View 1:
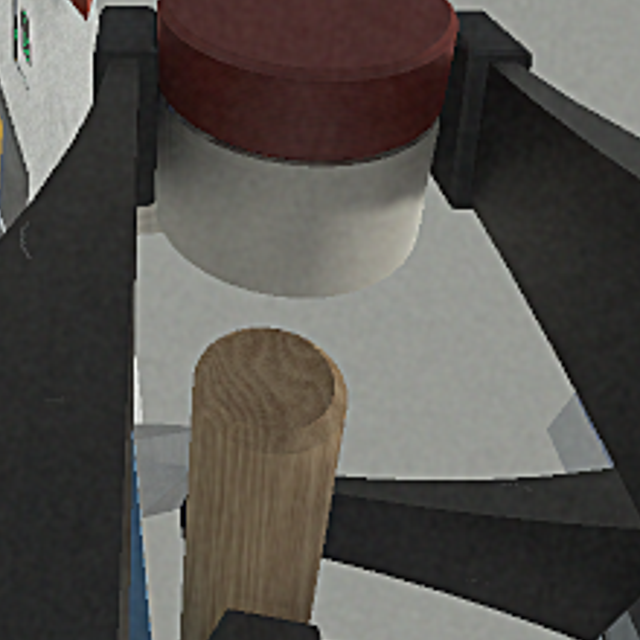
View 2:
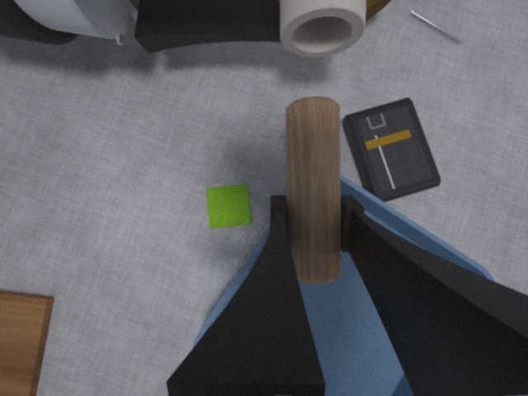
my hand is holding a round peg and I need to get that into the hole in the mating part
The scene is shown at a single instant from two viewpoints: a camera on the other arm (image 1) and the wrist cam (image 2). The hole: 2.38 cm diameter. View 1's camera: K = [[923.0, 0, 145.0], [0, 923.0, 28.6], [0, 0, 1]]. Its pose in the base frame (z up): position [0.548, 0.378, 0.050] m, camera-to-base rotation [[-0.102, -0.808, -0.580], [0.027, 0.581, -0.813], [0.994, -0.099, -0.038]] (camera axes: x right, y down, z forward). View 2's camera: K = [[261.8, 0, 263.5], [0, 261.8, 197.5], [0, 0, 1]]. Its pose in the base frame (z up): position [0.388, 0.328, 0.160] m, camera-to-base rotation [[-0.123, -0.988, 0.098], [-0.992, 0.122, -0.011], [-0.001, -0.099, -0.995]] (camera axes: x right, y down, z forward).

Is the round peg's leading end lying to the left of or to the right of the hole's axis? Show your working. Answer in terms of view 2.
Tip at (312, 104), hole at (321, 36)
Gap along the axis ≈ 27.2 mm
Pushed straight in, it lands at (312, 36)
Its miss has a component of 9.2 px to the left
Scale that way ≈ 2.55 px/mm
Offset = 9.2 / 2.55 = 3.6 mm
So: left
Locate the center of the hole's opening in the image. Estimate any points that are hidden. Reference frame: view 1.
(283, 205)
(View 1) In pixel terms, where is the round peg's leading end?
(270, 376)
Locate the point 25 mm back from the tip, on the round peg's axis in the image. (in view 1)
(258, 490)
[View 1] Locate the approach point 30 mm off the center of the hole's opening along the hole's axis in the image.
(266, 369)
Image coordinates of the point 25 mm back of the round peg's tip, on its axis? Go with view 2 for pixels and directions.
(312, 166)
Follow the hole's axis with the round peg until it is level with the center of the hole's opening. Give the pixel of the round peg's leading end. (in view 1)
(287, 224)
